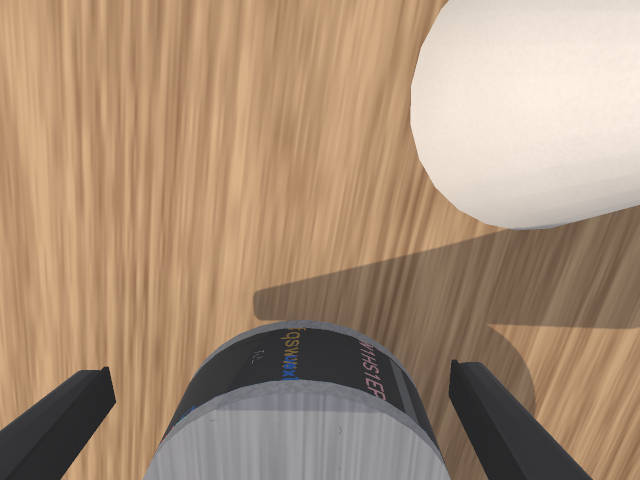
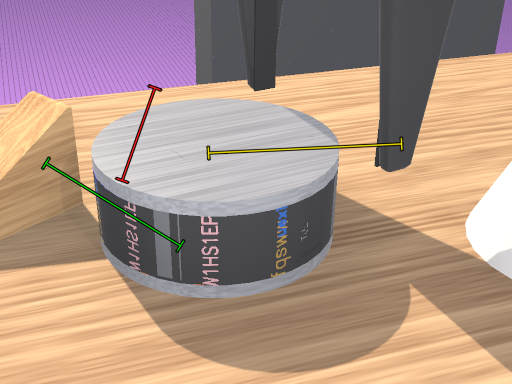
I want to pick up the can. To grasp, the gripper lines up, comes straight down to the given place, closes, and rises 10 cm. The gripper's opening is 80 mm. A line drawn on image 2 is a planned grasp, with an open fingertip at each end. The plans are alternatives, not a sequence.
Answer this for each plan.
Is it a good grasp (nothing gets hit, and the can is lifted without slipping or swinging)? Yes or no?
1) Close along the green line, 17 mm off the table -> No
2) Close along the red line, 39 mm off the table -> No
